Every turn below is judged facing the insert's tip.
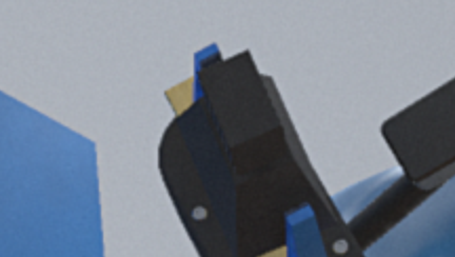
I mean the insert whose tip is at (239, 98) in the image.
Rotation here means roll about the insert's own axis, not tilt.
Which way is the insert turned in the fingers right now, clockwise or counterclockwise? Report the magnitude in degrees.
clockwise, 5°

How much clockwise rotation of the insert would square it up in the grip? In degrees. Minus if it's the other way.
-5
